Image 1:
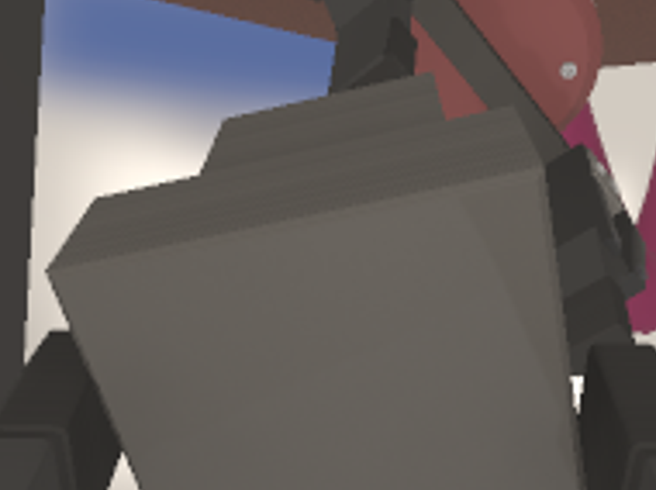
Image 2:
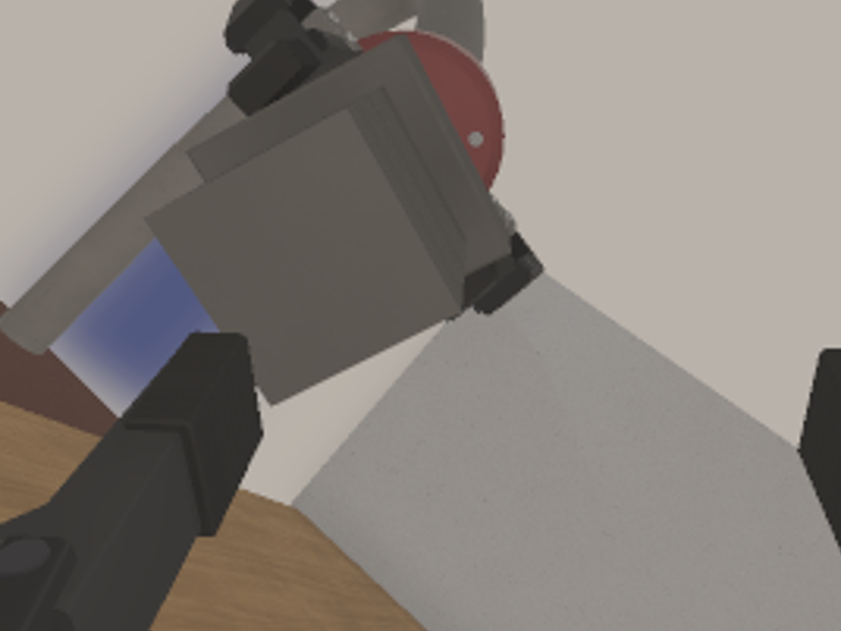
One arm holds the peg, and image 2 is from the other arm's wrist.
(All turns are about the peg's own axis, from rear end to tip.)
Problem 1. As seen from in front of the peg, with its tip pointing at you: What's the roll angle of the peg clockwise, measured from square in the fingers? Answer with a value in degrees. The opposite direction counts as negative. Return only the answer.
+14
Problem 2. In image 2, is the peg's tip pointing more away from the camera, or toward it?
toward
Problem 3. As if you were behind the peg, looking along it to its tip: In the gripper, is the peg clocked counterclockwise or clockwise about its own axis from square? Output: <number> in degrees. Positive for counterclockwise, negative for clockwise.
+14
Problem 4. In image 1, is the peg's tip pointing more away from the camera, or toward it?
away
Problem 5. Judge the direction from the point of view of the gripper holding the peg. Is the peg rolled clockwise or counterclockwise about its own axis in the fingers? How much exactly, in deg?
14° counterclockwise
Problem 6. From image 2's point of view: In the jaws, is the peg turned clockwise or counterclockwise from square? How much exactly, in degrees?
14° clockwise
